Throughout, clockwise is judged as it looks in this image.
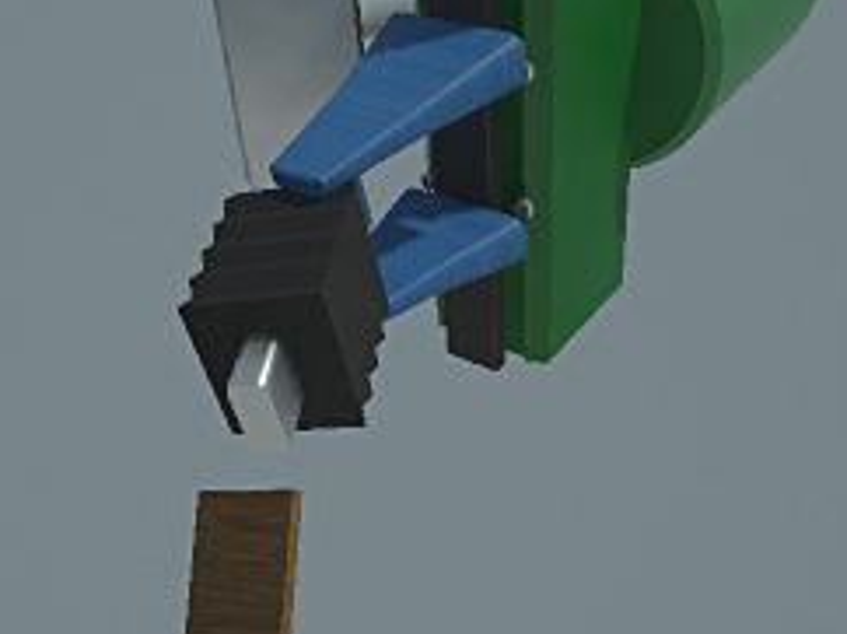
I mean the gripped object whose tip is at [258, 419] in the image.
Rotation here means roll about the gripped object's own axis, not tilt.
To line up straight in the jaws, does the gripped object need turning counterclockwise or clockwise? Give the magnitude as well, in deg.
8° clockwise
